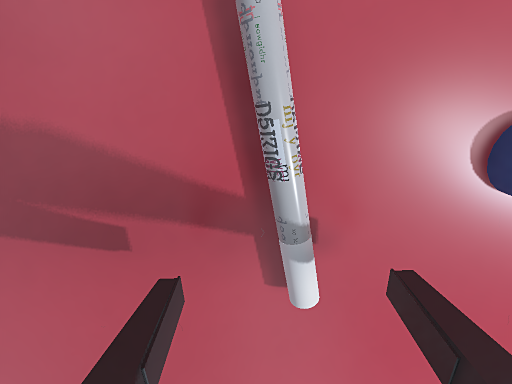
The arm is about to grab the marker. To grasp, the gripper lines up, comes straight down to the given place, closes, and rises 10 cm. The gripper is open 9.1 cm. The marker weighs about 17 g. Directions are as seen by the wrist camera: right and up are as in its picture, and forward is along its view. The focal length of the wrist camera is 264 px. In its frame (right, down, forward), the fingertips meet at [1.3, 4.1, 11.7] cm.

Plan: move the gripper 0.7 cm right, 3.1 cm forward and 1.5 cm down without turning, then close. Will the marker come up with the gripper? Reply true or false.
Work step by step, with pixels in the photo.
Open fingertips: [210, 295] and [372, 289]
Their height above the table: 0.5 cm
Way in: clear.
The fingers overlap it by 1.1 cm from their tips.
Width at the pads: 1.6 cm
Once gripped, the pads press on it head-on.
Weight: about 17 g
Center of mass: [285, 179], 6.7 cm horizontally from the middle of where it's gripped
The pads can hold that.
Answer: true

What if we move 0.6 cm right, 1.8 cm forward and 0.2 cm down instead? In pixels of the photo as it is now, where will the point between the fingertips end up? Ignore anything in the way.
[292, 276]

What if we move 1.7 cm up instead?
[284, 245]

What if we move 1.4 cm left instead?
[253, 285]

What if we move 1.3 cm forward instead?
[282, 275]

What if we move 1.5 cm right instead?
[317, 285]

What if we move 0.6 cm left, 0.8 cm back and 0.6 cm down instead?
[272, 305]
